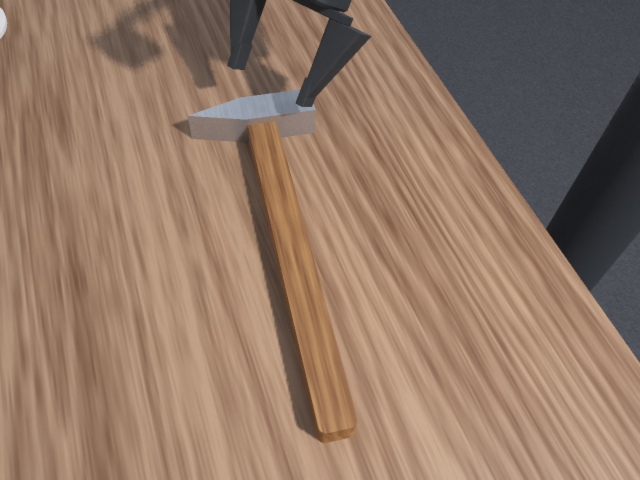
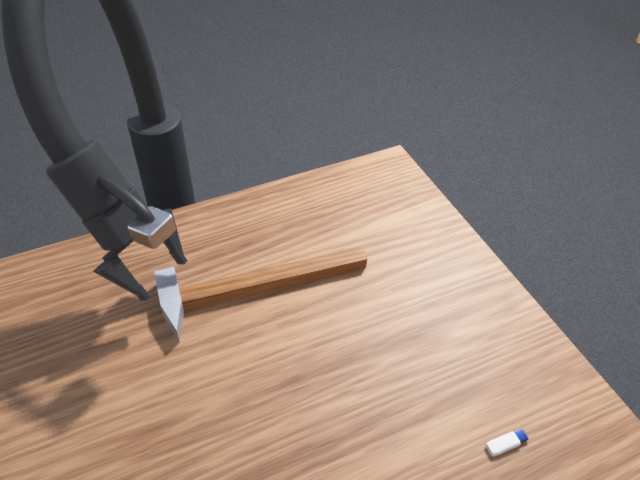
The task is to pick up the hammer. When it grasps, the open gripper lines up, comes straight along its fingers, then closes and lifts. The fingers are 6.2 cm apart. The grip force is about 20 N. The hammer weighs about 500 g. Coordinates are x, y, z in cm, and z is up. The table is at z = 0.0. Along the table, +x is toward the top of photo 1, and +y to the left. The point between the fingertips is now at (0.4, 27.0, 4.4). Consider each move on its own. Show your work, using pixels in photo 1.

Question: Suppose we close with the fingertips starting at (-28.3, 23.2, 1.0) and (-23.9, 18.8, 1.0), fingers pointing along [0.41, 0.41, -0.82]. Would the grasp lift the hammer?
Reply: Open fingertips: (313, 476) and (384, 402)
Their height above the table: 1.0 cm
Way in: clear.
The fingers overlap it by 0.6 cm from their tips.
They only catch its edge, so the first finger pushes it aside.
Answer: No.

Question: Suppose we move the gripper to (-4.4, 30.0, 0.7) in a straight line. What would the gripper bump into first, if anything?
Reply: Path of the gripper's tip: (268, 86) to (230, 163)
Height above the table: 4.4 cm to 0.7 cm
After 3.1 cm, a finger hits the hammer at (224, 103).
Answer: The hammer
